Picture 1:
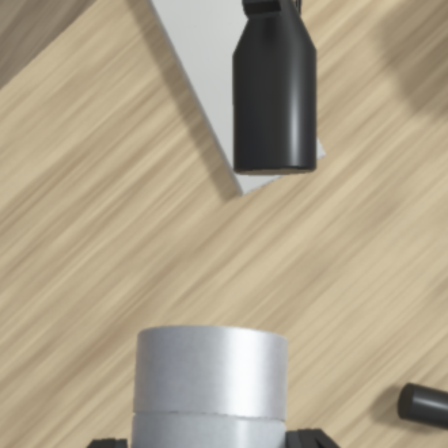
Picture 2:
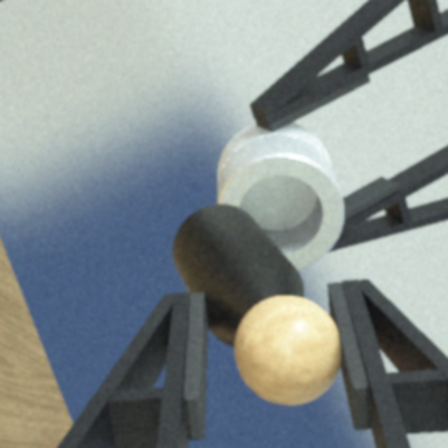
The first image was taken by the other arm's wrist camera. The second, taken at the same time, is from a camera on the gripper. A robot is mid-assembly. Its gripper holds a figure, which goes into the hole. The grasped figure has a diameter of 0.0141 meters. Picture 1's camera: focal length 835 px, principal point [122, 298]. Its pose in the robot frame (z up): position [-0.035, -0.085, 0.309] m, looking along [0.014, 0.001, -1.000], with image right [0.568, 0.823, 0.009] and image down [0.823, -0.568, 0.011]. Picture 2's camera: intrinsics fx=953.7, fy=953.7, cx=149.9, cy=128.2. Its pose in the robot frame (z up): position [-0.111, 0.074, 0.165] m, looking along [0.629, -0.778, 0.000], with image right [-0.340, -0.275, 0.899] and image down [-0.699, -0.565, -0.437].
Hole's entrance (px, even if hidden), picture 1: [212, 336]
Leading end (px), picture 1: [274, 172]
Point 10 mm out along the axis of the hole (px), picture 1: [214, 273]
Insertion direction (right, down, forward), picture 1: [-0.06, 0.98, -0.18]
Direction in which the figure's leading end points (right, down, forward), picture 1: [0.02, 1.00, 0.07]
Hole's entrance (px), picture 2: [280, 214]
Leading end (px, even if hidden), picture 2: [216, 246]
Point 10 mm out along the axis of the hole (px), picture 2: [283, 235]
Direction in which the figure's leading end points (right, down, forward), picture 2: [-0.18, -0.24, 0.95]
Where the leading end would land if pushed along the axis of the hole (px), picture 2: [218, 181]
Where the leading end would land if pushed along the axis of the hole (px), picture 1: [269, 346]
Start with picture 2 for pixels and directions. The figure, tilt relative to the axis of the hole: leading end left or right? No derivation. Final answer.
Left
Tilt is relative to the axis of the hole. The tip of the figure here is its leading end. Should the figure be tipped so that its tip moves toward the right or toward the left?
Its tip should move toward the right.
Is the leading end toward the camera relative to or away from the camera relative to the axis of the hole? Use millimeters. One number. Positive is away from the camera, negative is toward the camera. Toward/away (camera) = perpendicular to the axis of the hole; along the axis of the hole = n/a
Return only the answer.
-7.1
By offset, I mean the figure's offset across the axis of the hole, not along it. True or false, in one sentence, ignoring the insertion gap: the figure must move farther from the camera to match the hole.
True, it must move farther from the camera.
